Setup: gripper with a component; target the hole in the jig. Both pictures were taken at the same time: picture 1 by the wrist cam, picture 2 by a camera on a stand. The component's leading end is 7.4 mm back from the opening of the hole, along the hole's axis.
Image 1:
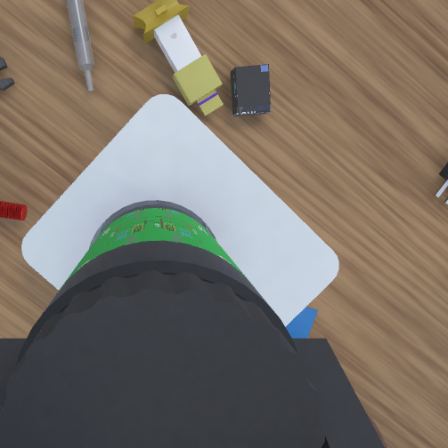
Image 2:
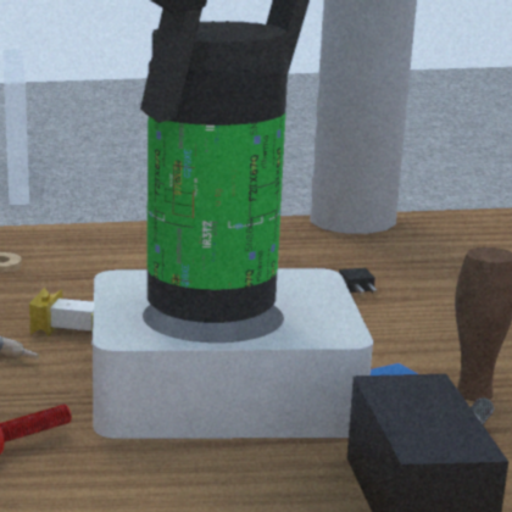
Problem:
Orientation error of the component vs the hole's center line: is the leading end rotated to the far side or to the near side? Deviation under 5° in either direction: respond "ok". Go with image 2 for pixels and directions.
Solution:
ok
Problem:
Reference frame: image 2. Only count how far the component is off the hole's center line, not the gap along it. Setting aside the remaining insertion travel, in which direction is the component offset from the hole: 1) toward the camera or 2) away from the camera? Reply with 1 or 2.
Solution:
2
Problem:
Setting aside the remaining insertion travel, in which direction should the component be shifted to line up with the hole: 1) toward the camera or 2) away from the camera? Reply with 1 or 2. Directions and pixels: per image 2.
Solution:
1
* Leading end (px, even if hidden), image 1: [155, 267]
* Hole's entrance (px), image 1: [154, 267]
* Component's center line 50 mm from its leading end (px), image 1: [156, 301]
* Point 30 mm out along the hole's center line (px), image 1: [154, 284]
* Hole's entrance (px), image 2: [212, 315]
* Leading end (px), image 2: [210, 300]
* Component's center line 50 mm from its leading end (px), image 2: [213, 202]
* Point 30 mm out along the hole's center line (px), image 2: [214, 258]
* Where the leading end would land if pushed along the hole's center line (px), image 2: [210, 314]
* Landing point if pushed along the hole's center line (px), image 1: [154, 264]
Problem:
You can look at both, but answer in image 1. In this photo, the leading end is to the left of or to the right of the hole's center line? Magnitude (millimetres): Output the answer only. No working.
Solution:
Right, 0.3 mm
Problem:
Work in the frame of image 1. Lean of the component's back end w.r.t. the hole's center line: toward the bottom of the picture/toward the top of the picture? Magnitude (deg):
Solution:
0°
